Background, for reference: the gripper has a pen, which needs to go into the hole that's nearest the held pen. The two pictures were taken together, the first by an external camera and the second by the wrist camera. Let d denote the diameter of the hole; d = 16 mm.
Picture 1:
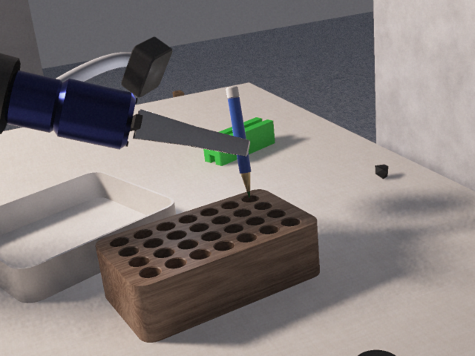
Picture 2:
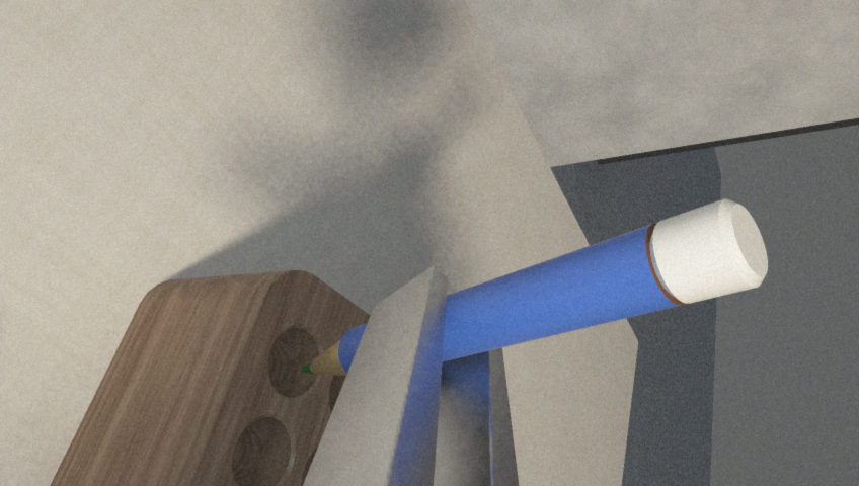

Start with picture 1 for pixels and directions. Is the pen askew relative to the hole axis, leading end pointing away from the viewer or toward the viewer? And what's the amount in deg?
Toward, 17 deg
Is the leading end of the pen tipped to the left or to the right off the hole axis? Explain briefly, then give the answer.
Leading end at (249, 197)
50 mm back along its center line: (240, 142)
If it were straight, that would be at (244, 145)
The difference has a component of 3.4 px to the left
At about 1.13 px/mm, that's 3.4 / 1.13 = 3.0 mm
Its tail end leans asin(3.0 / 50) = 3° that way, so its leading end points to the right
So: Right
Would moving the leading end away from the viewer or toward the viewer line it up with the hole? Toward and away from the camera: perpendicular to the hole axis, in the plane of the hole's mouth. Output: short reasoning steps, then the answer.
Picture 1: leading end at (249, 197), hole at (250, 198)
Picture 2: leading end at (302, 370), hole at (297, 362)
Let g be the gap along the axis, d the offset away from picture 1's camera, and s the offset to the right in picture 1
s ≈ -0.8 mm
In picture 1 it looks 0.8 mm out along the axis: 0.91 g + 0.4 d = 0.8
In picture 2 it looks 1.4 mm out along the axis: 0.69 g - 0.48 d + 0.54 s = 1.4
Solving: g = 1.6 mm, d = -1.6 mm
So: Away
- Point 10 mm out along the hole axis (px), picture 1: (249, 188)
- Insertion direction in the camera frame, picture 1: [0.10, 0.92, 0.38]
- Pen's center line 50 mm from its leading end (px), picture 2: (451, 327)
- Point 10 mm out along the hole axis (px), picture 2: (328, 363)
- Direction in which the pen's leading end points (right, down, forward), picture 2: [-0.66, 0.30, 0.69]
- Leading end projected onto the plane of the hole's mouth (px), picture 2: (298, 369)
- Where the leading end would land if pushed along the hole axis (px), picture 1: (249, 199)
